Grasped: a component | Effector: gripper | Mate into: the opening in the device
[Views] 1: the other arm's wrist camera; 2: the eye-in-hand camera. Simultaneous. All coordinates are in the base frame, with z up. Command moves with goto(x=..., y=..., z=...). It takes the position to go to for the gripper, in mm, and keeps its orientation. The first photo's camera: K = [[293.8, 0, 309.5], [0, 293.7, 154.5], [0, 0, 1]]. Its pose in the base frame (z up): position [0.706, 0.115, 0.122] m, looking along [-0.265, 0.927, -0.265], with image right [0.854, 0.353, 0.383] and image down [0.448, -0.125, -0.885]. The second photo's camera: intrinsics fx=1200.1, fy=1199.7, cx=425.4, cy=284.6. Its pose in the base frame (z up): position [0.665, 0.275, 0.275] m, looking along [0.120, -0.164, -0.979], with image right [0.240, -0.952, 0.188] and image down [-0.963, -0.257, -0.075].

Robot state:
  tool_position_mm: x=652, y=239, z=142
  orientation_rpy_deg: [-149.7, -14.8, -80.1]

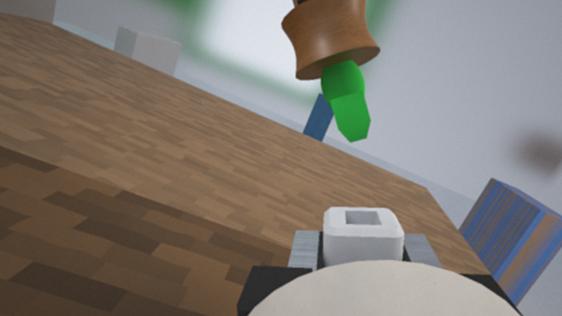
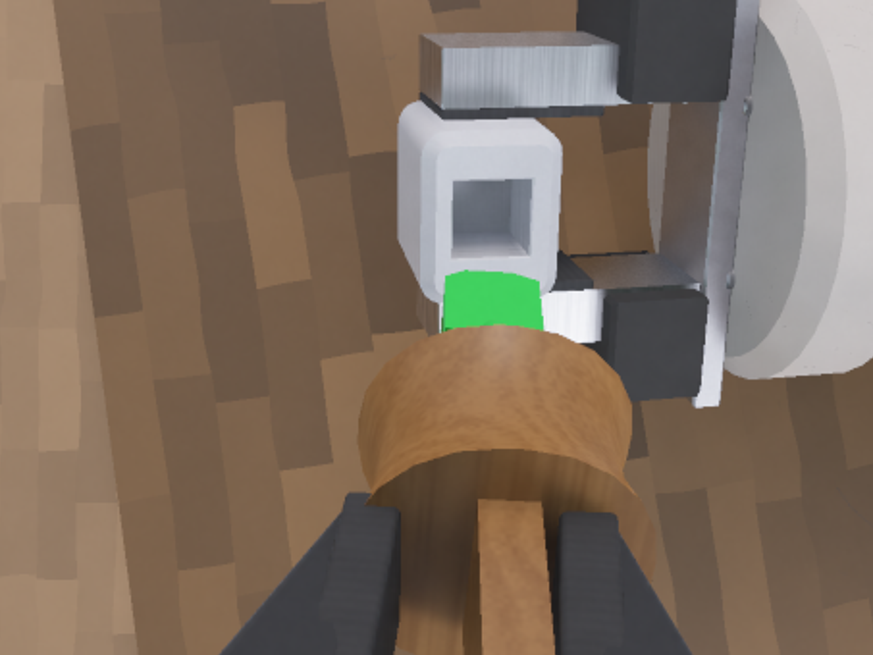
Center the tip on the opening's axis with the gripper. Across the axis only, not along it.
goto(x=656, y=233, z=143)

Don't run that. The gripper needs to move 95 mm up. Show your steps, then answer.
Now at x=652, y=239, z=142
Move by x=0, y=0, z=95
x: 652 + 0 = 652
y: 239 + 0 = 239
z: 142 + 95 = 237
=> goto(x=652, y=239, z=237)
